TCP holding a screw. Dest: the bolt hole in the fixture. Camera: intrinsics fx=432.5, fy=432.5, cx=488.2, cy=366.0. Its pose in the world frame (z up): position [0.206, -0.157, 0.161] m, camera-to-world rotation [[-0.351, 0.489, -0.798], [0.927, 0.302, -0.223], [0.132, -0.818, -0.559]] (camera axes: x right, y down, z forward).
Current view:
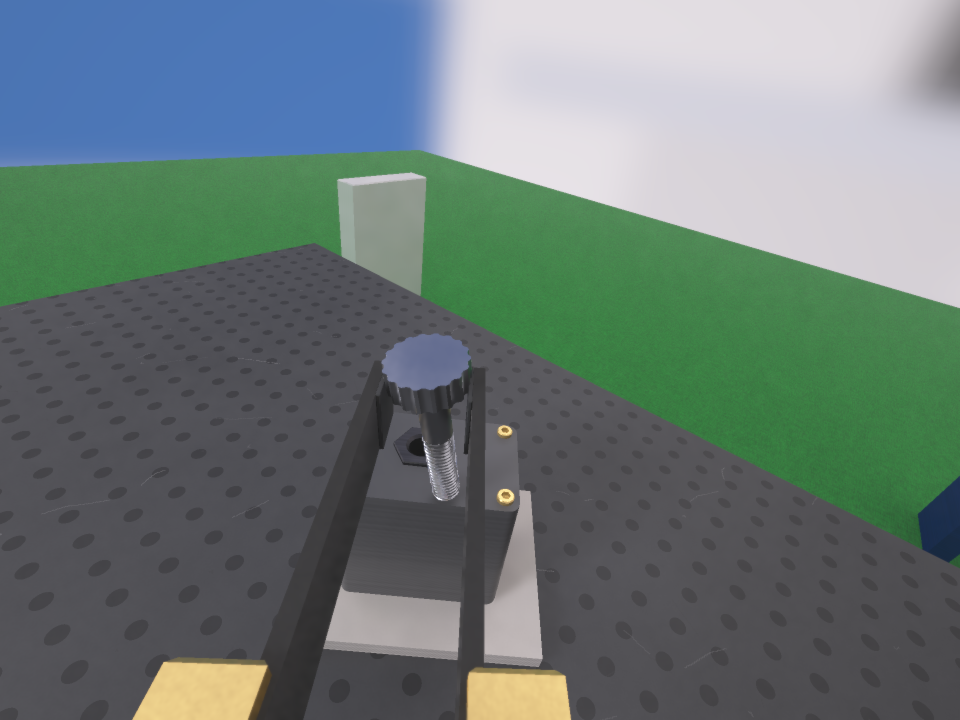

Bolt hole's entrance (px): (422, 444)
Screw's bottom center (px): (446, 489)
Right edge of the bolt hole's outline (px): (435, 445)
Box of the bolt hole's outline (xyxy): [409, 435, 435, 454]
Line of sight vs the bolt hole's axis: 45°
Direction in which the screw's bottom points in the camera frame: [0.02, 0.76, 0.65]
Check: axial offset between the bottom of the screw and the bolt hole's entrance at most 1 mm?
Yes
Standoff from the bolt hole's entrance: 1.0 mm
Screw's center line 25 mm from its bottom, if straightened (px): (452, 439)
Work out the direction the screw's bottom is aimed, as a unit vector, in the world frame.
[-0.15, 0.11, -0.98]
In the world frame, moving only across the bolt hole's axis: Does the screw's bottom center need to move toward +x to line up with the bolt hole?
No
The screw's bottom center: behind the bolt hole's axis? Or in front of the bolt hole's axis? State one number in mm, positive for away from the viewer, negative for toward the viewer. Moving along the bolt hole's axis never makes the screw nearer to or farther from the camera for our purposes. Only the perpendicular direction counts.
-22.5
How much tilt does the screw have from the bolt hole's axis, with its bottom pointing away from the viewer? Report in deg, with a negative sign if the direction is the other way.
6
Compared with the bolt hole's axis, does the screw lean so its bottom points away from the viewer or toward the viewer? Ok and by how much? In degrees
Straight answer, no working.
6° away
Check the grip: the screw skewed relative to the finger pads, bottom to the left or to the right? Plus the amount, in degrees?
6° right
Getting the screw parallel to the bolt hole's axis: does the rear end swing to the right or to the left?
Right
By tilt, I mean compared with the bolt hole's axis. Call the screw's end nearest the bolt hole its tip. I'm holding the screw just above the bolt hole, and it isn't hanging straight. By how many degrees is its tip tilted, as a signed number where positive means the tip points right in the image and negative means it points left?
9°
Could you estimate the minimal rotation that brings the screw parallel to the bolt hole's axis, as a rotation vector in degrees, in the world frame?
[-6, -9, 0]
